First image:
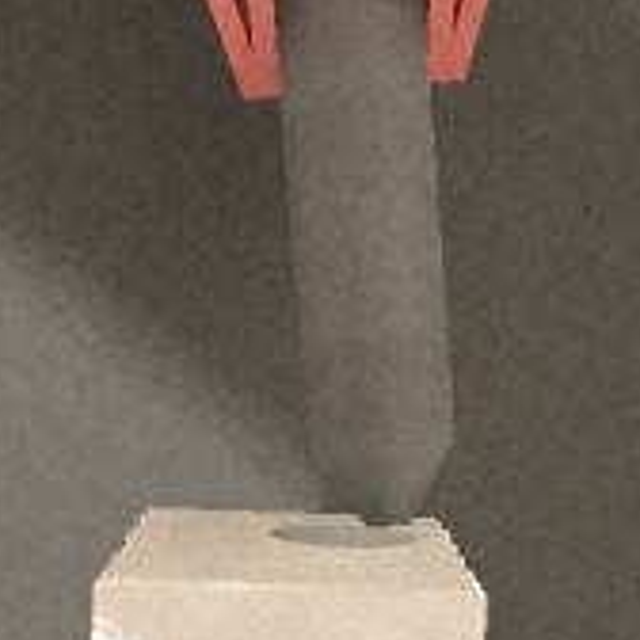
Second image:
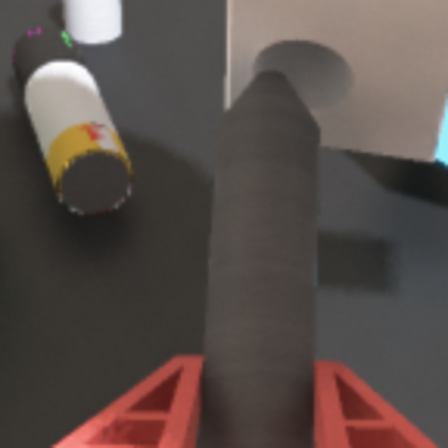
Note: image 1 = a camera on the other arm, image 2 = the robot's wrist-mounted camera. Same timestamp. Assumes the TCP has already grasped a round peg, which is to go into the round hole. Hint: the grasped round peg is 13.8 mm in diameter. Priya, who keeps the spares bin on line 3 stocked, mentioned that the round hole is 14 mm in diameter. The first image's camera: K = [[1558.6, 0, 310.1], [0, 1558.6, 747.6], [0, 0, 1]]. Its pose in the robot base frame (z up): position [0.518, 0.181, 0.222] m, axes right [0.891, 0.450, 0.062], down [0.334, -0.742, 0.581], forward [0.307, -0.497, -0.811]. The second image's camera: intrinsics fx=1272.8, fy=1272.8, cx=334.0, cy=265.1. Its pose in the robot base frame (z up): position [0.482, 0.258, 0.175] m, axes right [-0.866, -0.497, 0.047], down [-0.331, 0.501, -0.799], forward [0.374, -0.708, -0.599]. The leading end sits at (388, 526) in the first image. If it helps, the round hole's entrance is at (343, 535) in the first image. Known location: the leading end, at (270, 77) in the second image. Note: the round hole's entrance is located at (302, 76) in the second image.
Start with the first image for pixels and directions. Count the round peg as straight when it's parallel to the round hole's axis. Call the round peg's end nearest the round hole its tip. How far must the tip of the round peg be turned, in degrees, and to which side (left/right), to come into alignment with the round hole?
7 degrees, left

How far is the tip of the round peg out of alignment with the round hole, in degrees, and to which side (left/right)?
7 degrees, right

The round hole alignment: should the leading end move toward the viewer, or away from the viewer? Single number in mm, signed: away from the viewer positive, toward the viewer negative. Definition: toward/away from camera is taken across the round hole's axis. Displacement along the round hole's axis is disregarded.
-0.4

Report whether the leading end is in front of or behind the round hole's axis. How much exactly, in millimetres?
behind, 0.4 mm

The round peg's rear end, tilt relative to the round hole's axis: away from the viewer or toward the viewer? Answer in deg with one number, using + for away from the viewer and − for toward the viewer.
9

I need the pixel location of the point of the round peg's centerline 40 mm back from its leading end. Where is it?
(354, 89)

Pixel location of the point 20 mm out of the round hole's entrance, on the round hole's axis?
(352, 318)

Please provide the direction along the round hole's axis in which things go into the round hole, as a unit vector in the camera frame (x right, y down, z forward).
[-0.04, 0.96, 0.28]

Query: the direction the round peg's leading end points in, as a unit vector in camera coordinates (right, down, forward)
[0.08, 0.99, 0.13]

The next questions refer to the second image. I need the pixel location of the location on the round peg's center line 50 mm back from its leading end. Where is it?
(256, 428)

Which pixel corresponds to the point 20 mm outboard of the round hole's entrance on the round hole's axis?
(281, 190)

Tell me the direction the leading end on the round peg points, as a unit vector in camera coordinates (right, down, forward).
[0.01, -0.91, 0.42]

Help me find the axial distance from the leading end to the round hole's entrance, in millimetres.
1.0 mm

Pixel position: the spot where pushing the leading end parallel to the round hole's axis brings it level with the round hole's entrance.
(271, 72)

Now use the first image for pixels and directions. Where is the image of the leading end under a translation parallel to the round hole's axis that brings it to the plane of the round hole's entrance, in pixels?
(388, 537)

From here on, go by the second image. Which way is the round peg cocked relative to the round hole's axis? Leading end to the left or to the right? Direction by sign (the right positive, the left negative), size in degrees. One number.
-8

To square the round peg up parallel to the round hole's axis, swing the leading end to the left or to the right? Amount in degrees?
right, 8°
